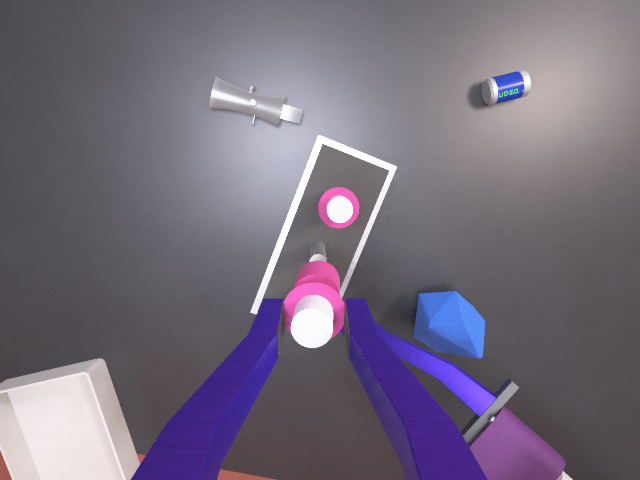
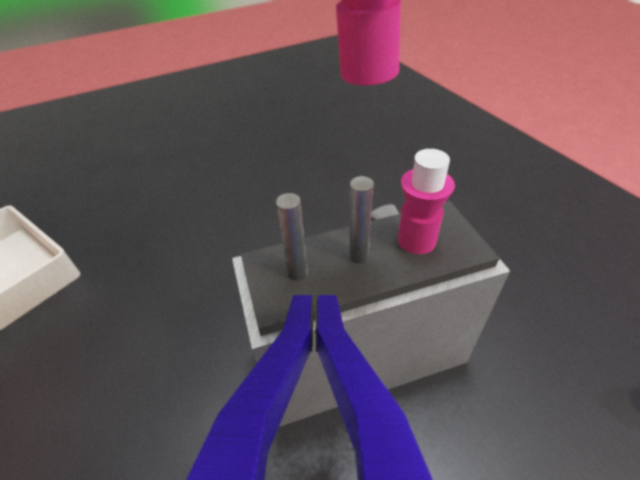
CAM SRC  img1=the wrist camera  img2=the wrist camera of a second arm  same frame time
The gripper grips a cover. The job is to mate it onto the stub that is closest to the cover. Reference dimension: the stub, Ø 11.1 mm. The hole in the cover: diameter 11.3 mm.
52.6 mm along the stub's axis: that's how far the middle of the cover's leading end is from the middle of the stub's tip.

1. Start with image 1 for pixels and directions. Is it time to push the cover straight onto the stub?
No. Tilt the cover's tail end 2° to the right and 3° toward the top of the picture, pivoting on its leading end. Shift the cover 1.7 mm toward the bottom of the picture. Then guide it straight on.
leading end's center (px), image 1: (318, 281)
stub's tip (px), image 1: (318, 262)
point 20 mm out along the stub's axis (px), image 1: (318, 269)
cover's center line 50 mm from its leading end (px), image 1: (312, 320)
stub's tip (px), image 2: (361, 183)
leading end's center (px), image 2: (369, 72)
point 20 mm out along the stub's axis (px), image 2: (363, 147)
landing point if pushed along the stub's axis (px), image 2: (364, 182)
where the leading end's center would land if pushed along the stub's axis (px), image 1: (318, 259)
